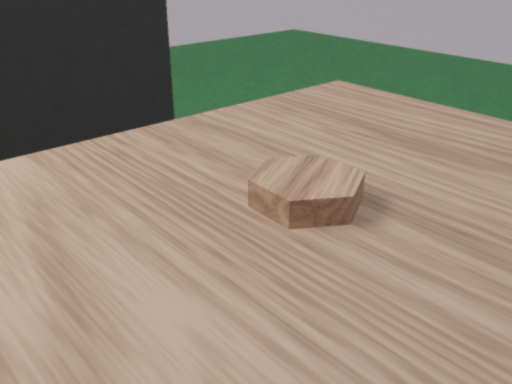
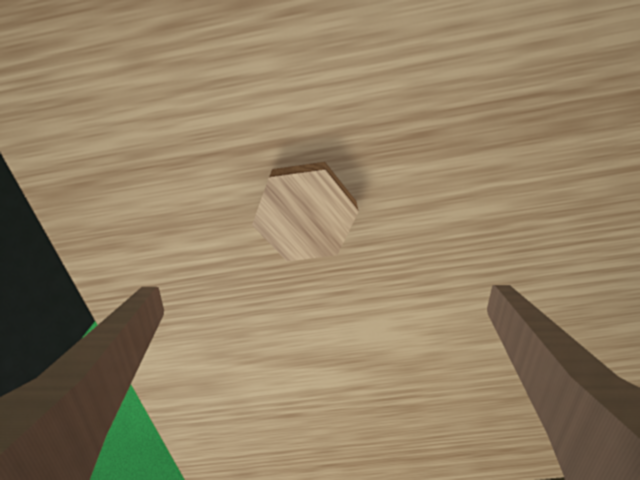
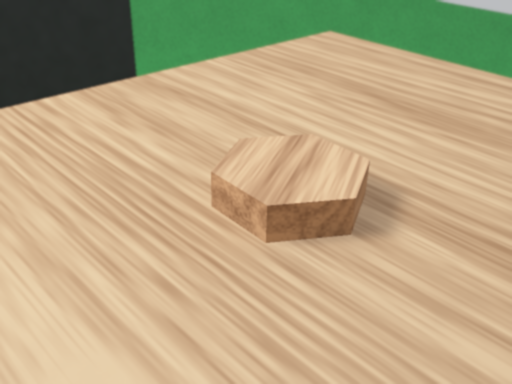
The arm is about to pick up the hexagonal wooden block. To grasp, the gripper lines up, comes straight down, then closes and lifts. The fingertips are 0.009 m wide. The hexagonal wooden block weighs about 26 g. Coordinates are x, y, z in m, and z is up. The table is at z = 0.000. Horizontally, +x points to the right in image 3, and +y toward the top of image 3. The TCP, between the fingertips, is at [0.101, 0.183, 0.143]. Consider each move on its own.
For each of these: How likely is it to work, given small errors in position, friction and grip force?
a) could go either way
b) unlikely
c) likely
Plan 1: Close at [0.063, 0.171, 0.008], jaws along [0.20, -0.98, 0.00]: c
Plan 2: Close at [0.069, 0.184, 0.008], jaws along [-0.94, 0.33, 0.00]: c
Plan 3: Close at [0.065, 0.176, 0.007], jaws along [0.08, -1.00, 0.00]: c
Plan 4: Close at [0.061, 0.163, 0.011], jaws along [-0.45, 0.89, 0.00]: c
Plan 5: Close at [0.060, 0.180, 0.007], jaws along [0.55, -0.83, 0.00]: c
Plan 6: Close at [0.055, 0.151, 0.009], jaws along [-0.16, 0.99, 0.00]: b
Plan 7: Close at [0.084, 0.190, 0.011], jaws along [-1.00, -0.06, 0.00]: a
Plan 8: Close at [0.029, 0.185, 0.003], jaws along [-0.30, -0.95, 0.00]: b
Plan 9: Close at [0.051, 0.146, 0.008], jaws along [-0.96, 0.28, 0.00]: b
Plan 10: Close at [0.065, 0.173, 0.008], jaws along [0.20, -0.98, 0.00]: c
